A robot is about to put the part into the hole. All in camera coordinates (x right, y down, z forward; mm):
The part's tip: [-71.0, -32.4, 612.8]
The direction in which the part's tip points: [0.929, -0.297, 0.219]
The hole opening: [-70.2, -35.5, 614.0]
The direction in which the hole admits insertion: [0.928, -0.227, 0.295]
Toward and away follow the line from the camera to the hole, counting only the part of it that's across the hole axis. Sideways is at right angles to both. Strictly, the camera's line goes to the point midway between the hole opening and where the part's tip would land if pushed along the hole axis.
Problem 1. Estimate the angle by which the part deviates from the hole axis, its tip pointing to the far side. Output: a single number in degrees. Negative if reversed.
-4
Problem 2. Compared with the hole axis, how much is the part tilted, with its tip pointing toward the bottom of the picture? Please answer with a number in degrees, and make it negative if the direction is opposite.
-4
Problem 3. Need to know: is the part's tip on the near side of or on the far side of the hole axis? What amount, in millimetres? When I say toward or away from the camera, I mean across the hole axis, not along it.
near side, 0.9 mm
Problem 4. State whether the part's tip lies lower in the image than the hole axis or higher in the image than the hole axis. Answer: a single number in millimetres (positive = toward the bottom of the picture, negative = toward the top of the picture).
2.7
